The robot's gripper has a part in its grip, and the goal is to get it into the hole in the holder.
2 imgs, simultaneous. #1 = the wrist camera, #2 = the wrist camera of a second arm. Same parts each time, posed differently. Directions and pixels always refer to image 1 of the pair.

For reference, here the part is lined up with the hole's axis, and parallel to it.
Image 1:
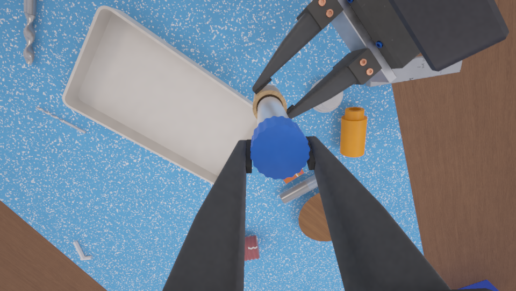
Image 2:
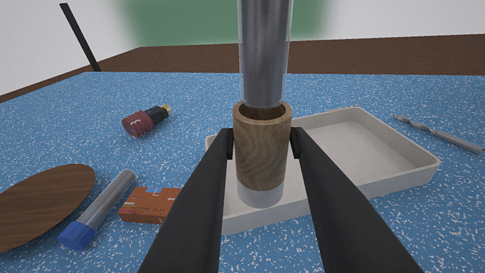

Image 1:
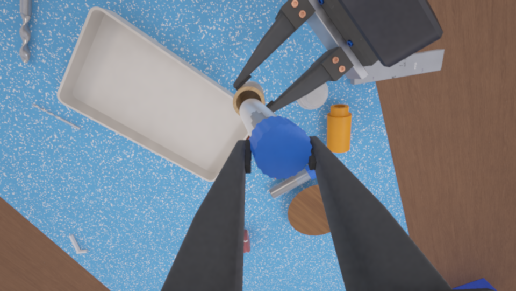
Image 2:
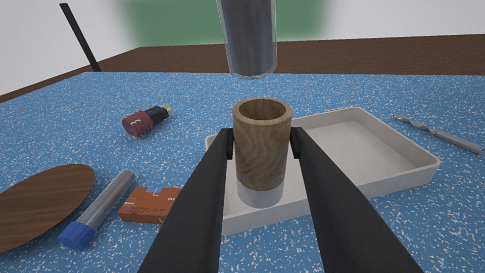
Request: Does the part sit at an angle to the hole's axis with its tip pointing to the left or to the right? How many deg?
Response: left, 10°
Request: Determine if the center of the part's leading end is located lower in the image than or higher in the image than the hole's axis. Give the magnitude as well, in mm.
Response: lower, 2.4 mm
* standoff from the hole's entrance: 15.6 mm
